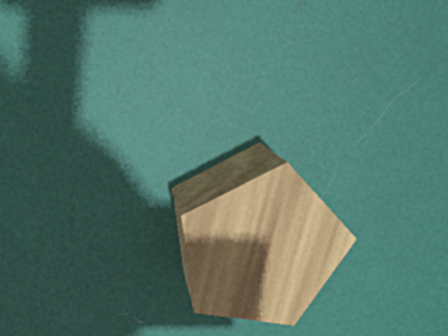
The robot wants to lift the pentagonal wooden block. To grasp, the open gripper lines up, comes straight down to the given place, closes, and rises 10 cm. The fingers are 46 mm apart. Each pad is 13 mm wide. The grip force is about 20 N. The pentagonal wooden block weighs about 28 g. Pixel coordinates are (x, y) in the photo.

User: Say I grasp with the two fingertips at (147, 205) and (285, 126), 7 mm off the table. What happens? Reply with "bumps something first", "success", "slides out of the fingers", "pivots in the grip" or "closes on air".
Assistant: success
